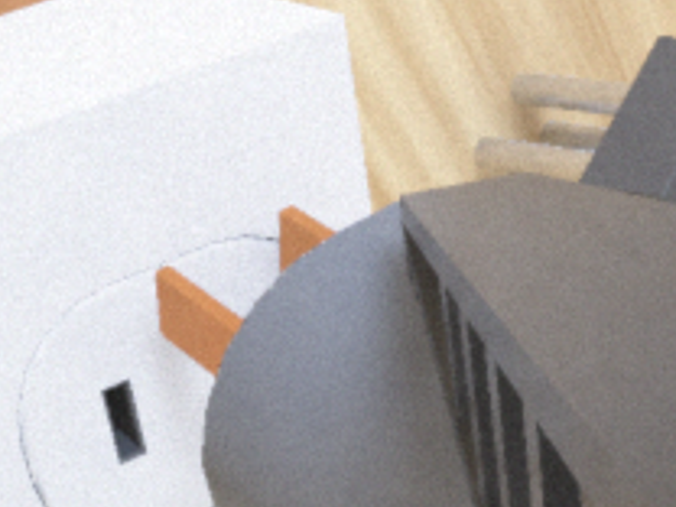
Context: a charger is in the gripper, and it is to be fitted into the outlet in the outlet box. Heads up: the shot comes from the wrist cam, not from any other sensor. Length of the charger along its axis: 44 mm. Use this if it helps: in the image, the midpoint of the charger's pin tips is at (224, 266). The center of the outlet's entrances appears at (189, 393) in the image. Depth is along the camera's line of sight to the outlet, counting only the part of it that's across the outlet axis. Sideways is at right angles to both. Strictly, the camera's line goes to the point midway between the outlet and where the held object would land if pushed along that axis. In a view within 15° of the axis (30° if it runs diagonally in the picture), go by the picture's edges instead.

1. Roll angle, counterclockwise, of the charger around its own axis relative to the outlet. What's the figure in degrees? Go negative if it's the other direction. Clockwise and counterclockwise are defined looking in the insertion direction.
0

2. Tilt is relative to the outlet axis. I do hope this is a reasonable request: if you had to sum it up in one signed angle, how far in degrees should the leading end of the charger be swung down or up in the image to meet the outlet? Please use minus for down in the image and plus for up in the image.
-3°

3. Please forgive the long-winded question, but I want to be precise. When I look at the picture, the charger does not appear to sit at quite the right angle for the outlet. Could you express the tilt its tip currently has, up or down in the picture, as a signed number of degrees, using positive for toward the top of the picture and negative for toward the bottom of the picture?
+3°

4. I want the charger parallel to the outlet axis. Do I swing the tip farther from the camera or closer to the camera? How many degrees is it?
14° farther

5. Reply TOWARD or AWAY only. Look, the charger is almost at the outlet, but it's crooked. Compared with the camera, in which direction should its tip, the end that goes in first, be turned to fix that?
AWAY

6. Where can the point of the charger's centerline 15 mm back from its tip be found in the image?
(345, 352)

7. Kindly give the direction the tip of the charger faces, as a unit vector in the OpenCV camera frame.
[-0.59, -0.49, 0.64]

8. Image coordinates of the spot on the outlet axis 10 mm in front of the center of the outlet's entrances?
(247, 438)

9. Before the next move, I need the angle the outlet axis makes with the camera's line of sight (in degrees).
36

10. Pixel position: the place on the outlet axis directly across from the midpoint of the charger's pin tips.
(197, 400)

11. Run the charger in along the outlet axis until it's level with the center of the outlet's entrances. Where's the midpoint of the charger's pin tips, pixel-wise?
(215, 261)

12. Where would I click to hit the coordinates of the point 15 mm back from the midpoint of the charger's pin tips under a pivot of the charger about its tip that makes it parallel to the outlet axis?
(323, 324)
